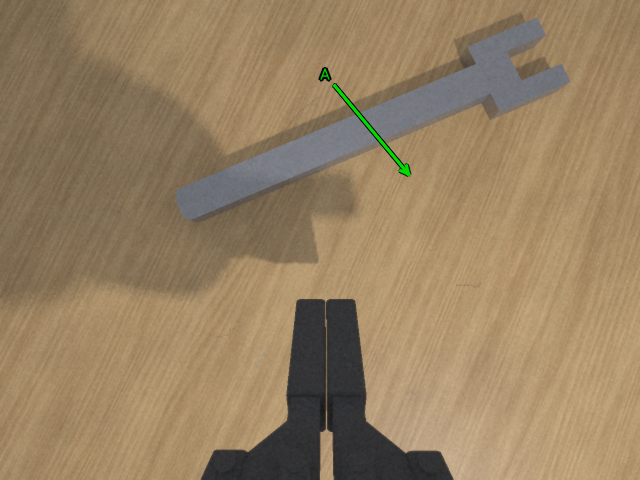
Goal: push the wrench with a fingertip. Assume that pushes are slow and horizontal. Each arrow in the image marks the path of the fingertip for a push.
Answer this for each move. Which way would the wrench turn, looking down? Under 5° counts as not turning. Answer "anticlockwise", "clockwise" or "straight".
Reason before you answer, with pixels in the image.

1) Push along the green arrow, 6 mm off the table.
Center of mass: [384, 123]
Path: [334, 85] to [408, 174]
Looking along the push, its line passes 7 mm right of the center of mass.
Pushing on the right turns it counterclockwise.
Answer: anticlockwise
